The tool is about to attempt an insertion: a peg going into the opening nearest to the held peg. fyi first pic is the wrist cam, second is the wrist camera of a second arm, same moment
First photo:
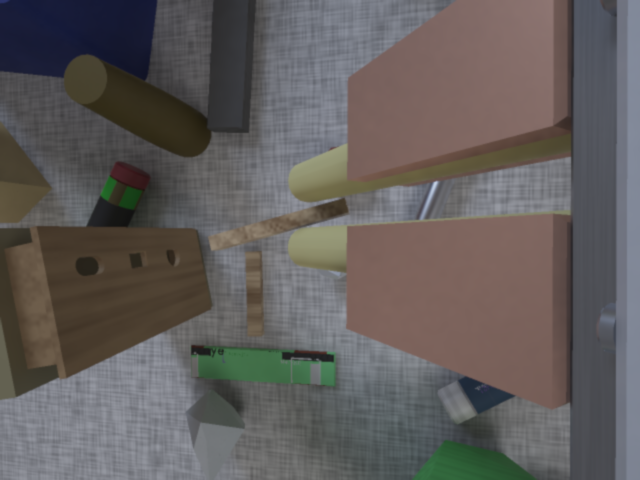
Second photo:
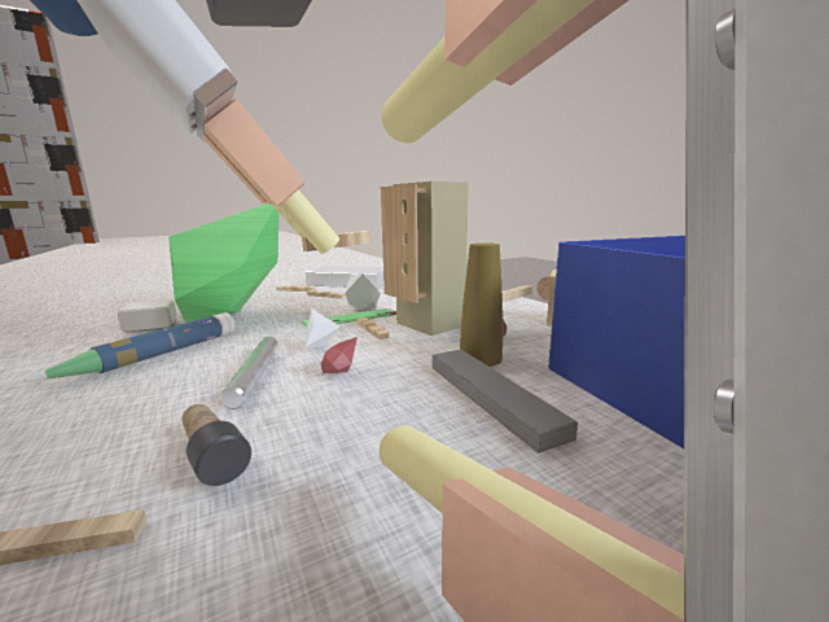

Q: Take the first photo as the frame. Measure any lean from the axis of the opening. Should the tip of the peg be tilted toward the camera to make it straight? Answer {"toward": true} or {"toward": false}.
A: {"toward": false}
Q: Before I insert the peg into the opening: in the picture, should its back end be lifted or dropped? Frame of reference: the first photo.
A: Dropped
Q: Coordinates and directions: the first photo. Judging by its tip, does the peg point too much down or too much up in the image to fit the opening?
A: down
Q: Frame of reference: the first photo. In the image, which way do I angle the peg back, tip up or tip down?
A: Tip up
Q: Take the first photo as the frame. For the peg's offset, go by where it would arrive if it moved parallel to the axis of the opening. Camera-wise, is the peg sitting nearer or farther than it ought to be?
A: nearer
